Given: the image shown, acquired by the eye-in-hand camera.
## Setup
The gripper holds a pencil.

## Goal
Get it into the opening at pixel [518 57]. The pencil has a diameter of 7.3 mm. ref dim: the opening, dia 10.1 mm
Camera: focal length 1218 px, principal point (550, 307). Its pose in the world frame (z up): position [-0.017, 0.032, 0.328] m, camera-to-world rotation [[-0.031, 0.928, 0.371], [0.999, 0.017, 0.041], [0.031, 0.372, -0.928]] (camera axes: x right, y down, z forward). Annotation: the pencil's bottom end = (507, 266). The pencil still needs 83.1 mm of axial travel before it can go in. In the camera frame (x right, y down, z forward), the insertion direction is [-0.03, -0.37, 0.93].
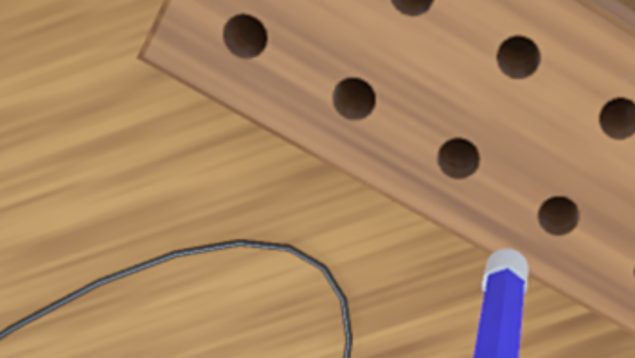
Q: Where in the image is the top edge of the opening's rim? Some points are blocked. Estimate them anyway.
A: (518, 35)
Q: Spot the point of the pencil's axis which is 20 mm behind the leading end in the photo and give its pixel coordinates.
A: (501, 308)
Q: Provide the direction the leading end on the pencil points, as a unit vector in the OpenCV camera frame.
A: [0.01, -0.36, 0.93]
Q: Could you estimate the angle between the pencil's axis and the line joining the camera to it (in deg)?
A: 19.3
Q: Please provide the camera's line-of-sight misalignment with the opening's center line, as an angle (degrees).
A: 10.3
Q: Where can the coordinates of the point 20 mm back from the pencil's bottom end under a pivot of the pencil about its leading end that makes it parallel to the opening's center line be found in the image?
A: (506, 310)
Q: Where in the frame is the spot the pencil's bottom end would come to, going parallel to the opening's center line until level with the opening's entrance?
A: (507, 146)
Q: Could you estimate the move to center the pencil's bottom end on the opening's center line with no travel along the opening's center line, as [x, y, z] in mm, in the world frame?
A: [-21.0, 2.1, 0.0]
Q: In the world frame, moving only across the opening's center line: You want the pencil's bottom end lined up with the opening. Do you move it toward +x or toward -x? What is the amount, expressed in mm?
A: 21 mm -x
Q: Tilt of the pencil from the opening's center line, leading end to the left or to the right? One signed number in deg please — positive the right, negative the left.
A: 2.3
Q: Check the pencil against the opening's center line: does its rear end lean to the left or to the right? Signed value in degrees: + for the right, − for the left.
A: -2.3
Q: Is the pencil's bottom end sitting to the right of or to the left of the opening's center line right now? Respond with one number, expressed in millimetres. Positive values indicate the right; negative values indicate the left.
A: -3
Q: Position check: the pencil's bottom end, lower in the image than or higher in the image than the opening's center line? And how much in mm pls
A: 21 mm lower
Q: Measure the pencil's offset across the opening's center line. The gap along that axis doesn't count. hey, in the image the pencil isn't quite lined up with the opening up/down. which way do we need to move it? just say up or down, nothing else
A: up
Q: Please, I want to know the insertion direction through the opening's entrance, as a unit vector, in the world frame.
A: [0.00, 0.00, -1.00]
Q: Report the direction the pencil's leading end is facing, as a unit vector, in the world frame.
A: [0.01, 0.04, -1.00]
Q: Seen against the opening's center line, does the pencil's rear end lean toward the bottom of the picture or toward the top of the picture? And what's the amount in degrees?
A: 0.8° up
